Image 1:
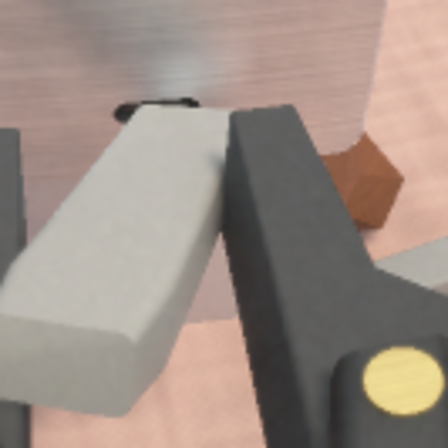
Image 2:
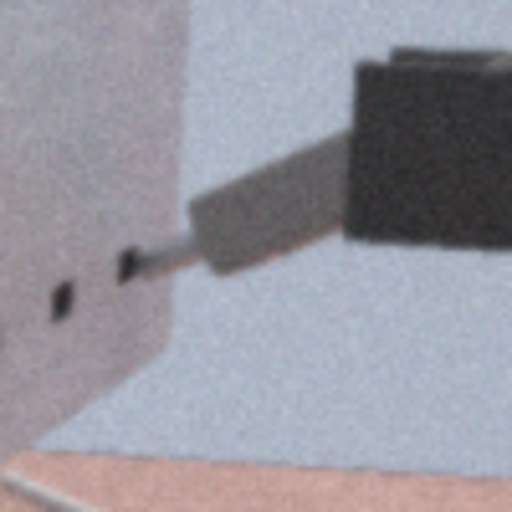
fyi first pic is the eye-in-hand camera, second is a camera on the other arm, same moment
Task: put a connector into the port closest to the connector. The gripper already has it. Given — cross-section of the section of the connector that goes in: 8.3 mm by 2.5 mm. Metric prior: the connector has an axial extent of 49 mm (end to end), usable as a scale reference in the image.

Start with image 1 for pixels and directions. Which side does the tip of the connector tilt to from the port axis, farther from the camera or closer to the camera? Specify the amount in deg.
farther, 29.8 degrees

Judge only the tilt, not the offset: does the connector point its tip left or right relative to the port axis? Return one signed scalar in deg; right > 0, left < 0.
13.5

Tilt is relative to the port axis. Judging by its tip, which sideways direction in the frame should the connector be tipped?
Left
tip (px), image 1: (202, 118)
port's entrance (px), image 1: (156, 111)
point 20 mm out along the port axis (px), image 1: (183, 265)
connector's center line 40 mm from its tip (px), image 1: (98, 299)
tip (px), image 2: (157, 262)
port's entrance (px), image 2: (127, 265)
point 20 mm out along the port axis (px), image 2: (377, 279)
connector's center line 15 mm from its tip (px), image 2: (308, 196)
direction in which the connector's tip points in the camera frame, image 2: [-0.69, 0.28, 0.67]
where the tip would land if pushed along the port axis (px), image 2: (137, 261)
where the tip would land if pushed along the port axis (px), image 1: (199, 108)

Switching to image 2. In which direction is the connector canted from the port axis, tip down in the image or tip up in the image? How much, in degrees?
down, 23.2 degrees

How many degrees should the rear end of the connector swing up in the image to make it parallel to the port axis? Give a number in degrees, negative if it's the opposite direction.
-23.2
